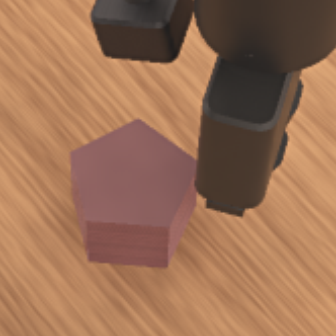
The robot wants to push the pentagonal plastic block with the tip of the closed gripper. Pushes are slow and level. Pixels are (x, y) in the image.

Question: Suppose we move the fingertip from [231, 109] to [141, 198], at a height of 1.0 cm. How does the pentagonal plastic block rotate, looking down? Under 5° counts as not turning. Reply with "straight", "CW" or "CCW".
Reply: straight
